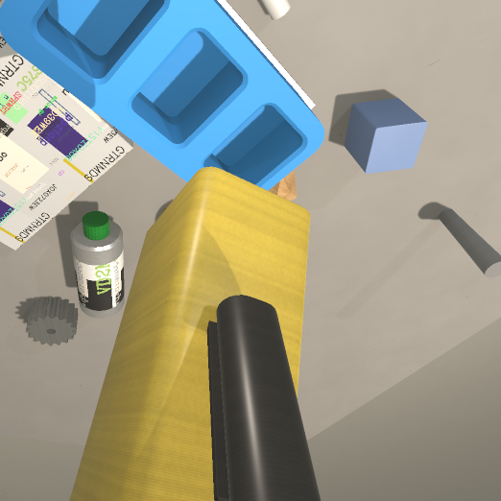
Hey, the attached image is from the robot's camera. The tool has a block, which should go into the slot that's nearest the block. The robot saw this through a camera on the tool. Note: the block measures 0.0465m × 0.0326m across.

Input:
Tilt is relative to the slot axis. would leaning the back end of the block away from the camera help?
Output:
no
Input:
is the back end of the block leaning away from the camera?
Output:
yes
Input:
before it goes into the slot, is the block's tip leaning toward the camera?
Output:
yes
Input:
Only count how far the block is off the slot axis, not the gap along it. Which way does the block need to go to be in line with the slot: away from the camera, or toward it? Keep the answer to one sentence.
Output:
It needs to go away from the camera.
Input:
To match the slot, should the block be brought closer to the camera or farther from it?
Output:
Farther
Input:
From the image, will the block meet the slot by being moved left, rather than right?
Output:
No
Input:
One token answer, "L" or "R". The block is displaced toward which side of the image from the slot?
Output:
L
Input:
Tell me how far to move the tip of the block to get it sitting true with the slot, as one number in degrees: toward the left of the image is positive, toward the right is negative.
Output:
22°
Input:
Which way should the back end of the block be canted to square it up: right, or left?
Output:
It should be canted right.
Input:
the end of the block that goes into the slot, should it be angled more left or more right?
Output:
left
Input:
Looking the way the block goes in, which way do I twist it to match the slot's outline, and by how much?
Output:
Clockwise, 19°
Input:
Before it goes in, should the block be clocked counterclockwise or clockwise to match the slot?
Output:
clockwise
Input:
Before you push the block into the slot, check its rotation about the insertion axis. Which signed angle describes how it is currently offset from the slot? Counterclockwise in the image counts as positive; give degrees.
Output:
+19°
